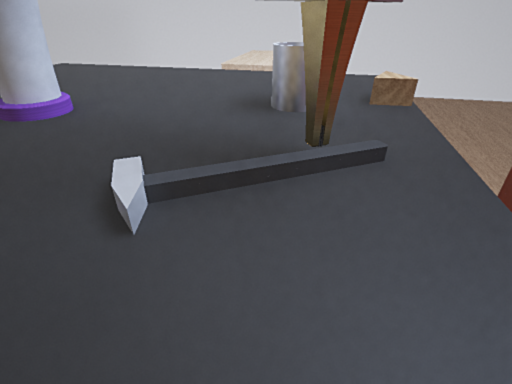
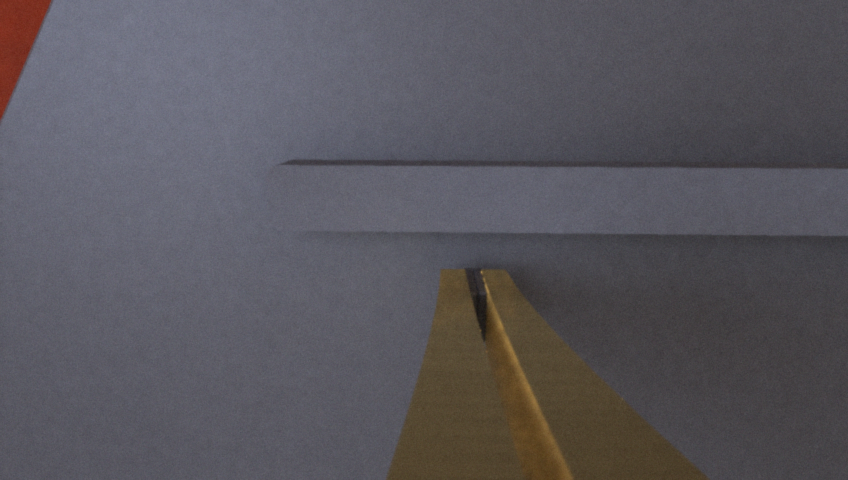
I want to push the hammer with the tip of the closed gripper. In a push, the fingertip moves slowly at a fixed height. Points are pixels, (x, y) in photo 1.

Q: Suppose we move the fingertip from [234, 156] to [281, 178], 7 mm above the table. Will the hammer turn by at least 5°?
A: Yes
